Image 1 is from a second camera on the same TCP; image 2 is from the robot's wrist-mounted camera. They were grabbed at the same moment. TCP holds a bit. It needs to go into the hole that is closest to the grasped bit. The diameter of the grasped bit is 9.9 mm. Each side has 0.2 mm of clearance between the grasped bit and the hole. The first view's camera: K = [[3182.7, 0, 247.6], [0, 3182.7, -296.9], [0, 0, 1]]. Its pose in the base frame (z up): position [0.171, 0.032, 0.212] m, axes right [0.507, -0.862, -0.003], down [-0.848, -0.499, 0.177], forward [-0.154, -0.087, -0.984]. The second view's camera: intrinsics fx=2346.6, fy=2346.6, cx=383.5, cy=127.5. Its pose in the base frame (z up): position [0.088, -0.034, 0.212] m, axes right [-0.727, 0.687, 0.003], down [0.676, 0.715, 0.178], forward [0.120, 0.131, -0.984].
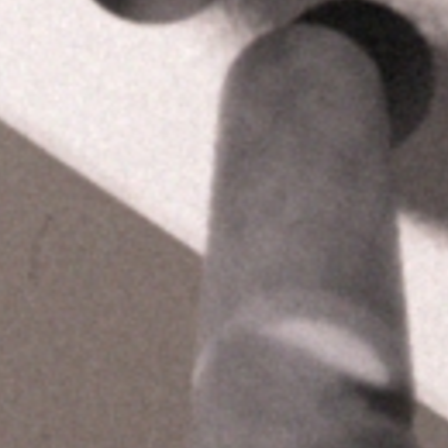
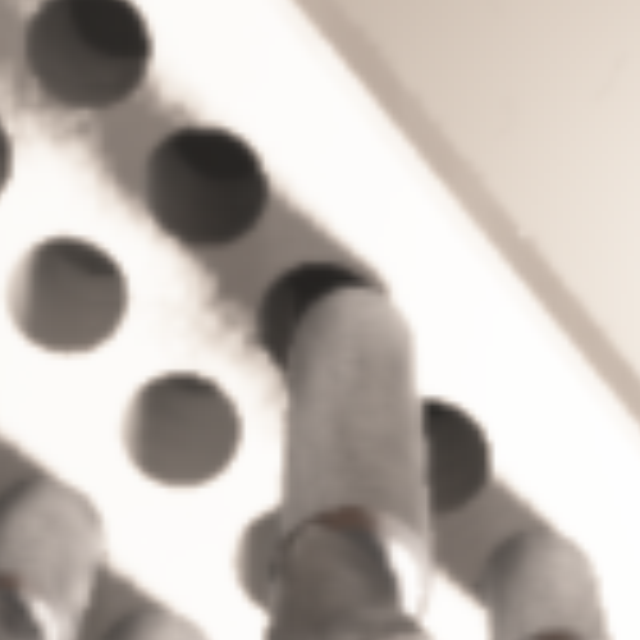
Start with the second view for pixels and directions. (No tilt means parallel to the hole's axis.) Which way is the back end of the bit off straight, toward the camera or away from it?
Away from the camera, by 1.7°.

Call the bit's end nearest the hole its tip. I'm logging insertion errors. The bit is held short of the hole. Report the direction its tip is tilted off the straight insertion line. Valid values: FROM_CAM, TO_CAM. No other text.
TO_CAM

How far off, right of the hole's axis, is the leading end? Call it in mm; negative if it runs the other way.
3.0

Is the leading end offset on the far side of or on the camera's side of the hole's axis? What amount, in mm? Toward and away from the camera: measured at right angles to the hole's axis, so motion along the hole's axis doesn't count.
Far side, 0.5 mm
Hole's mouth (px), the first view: (351, 78)
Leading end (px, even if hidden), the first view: (302, 101)
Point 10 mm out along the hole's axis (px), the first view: (356, 129)
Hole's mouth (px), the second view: (319, 322)
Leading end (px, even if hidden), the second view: (355, 344)
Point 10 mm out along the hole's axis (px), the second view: (316, 356)
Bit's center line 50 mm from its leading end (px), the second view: (351, 597)
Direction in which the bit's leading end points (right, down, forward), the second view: [-0.01, -0.21, 0.98]
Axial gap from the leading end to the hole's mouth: 4.2 mm
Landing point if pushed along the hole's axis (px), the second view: (355, 331)
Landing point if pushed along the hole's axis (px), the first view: (301, 81)
